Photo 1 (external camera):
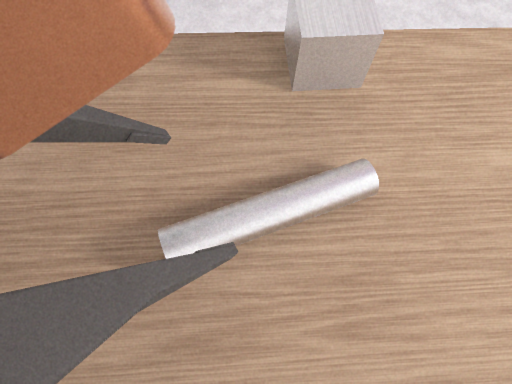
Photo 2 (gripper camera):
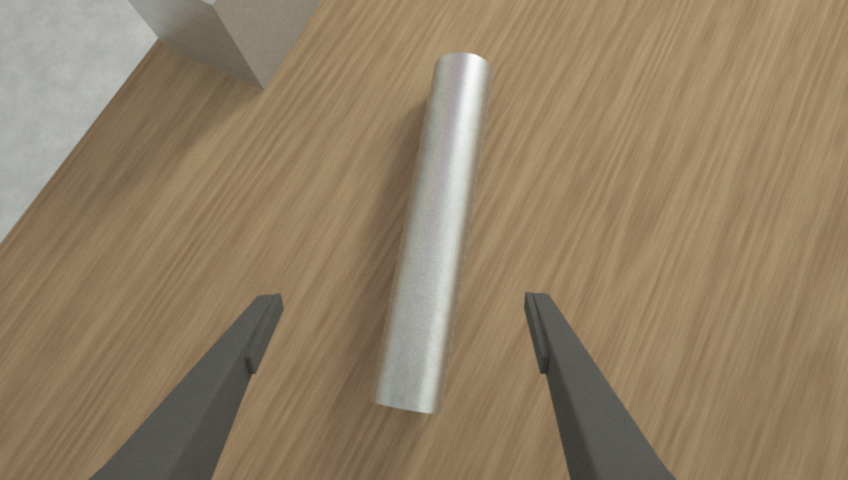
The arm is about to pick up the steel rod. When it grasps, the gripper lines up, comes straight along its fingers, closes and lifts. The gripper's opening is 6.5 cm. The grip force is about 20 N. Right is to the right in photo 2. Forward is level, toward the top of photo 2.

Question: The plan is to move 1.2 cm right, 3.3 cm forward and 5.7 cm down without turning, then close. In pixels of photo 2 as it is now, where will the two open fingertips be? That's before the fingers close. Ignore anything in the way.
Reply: (361, 239) and (526, 238)

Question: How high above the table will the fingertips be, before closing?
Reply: 2.5 cm

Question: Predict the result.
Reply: It slips out of the fingers as they lift.

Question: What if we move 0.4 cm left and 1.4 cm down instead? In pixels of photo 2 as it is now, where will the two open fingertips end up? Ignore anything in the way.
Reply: (283, 308) and (502, 307)

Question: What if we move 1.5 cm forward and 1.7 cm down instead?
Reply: (302, 261) and (512, 259)

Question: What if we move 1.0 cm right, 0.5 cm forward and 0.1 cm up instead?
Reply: (320, 280) and (562, 279)
